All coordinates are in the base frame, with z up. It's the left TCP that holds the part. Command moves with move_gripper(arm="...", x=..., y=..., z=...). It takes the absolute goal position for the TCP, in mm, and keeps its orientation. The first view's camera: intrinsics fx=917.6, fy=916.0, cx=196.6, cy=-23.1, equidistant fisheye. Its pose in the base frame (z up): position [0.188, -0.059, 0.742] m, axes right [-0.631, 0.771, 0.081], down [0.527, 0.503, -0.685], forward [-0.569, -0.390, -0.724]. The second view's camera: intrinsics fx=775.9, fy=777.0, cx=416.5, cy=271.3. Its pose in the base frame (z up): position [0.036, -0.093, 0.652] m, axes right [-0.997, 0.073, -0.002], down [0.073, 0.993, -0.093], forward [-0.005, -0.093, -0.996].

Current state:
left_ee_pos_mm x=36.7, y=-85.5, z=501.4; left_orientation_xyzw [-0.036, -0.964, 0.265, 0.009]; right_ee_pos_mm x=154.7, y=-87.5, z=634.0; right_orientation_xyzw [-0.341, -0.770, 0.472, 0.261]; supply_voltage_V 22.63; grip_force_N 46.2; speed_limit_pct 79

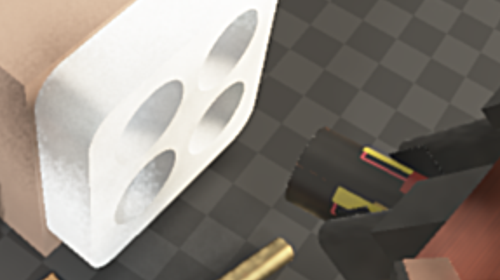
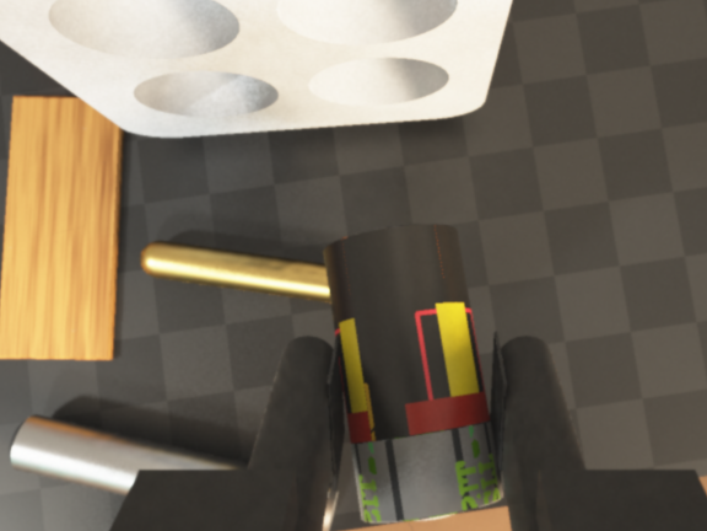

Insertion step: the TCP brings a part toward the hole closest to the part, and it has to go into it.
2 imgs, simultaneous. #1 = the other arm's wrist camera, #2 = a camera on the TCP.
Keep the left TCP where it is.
move_gripper(arm="left", x=36.7, y=-85.5, z=501.4)
